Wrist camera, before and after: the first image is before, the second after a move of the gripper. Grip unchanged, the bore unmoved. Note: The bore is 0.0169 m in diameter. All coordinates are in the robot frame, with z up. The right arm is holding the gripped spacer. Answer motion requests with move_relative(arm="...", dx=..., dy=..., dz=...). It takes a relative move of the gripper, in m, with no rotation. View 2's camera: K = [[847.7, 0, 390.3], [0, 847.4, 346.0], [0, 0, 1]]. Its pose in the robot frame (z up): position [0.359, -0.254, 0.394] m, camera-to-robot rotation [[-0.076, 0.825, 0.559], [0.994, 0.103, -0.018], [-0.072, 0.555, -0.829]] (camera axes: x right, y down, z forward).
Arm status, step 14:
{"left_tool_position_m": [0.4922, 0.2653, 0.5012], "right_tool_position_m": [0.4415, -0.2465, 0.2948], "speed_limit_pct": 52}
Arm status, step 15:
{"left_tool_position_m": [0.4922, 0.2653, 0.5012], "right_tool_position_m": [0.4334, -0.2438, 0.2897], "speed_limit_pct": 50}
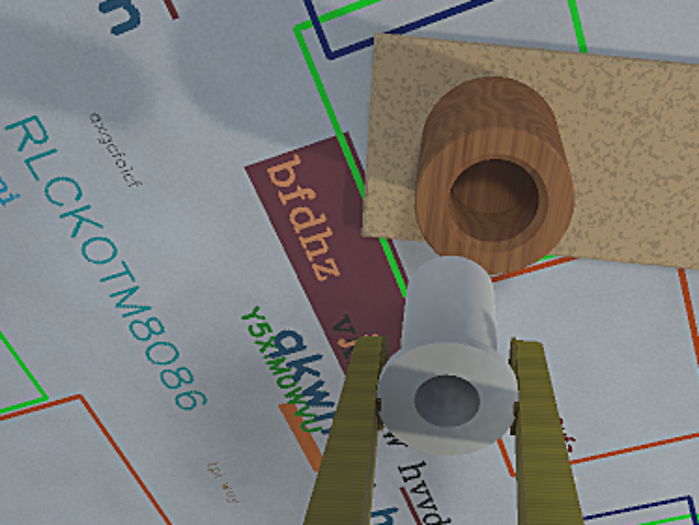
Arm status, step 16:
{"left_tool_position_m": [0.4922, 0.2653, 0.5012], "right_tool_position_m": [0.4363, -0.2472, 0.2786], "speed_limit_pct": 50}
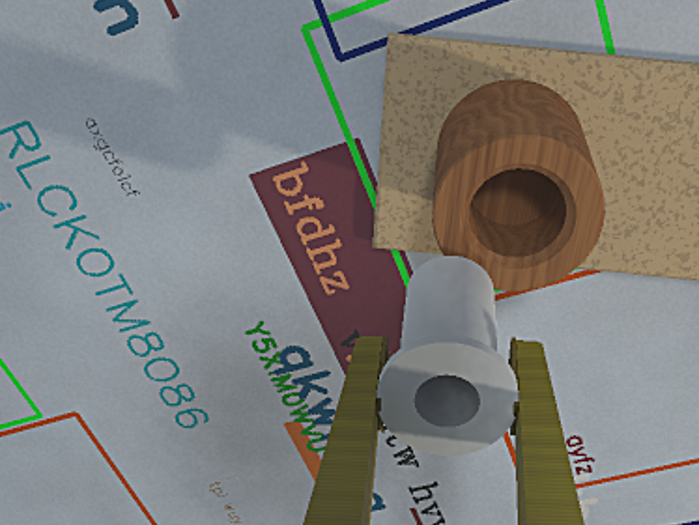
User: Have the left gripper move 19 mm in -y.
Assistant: move_relative(arm="left", dx=0.0000, dy=-0.0190, dz=0.0000)
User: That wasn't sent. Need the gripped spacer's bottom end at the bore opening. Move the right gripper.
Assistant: move_relative(arm="right", dx=-0.0155, dy=0.0099, dz=-0.0018)
